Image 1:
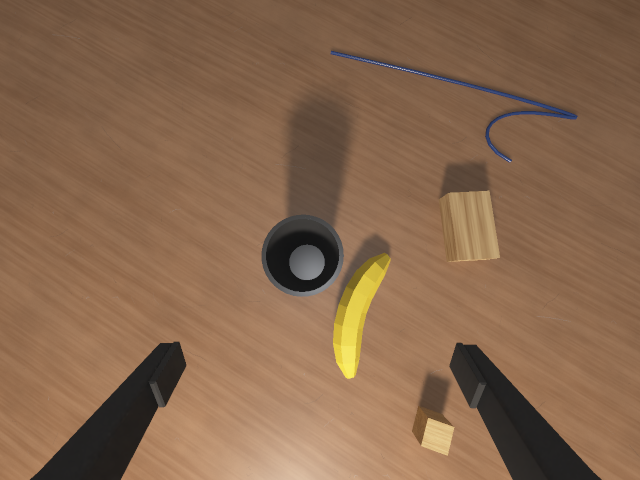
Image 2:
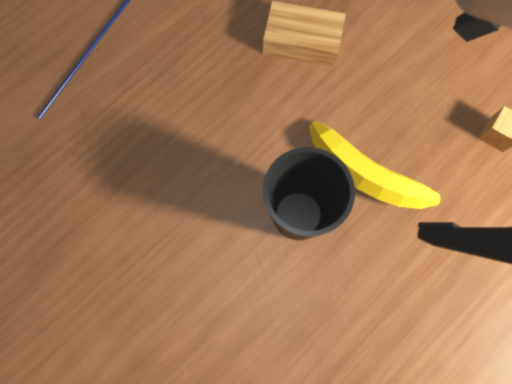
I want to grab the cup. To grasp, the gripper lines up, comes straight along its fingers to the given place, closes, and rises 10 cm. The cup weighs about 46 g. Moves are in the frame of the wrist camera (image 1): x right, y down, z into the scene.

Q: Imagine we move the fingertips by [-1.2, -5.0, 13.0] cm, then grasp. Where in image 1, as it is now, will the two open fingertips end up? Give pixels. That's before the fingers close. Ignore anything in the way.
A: [248, 226] and [360, 227]

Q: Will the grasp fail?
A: No

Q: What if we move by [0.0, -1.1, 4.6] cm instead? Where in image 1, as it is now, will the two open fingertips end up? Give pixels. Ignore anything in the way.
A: [228, 294] and [408, 295]

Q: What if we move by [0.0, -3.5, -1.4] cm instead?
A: [160, 254] and [474, 256]

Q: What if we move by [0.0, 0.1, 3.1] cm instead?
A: [217, 328] and [419, 328]
